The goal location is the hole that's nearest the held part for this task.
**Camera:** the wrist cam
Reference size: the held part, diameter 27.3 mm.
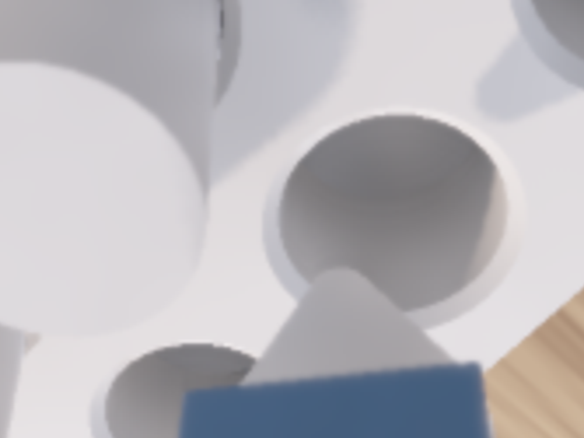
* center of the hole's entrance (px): (394, 231)
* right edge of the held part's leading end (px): (370, 291)
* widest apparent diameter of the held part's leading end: 61 px
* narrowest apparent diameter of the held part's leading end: 51 px
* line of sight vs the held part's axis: 36°
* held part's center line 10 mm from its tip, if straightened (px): (342, 355)
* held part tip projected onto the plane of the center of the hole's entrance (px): (337, 213)
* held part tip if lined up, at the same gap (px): (400, 312)
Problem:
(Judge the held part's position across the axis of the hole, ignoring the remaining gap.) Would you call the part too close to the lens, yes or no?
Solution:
Yes
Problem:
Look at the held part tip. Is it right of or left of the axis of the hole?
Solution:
left
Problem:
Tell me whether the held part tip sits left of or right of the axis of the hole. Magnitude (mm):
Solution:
6.7 mm left
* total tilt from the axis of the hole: 4°
